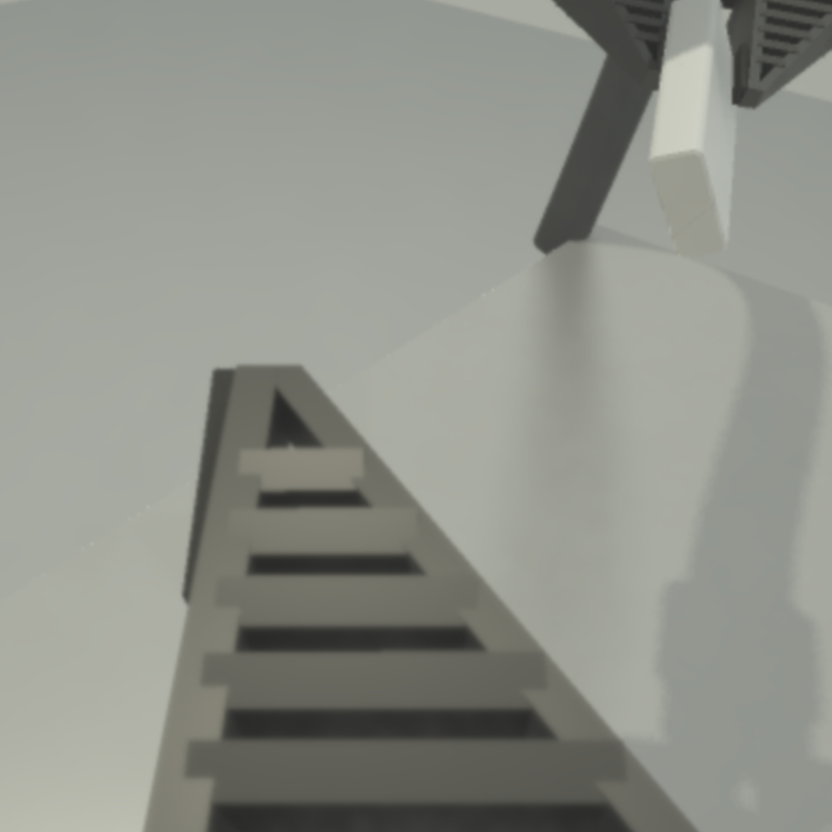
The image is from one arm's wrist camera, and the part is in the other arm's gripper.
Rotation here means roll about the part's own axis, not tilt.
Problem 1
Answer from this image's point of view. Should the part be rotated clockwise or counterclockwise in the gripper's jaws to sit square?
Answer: clockwise
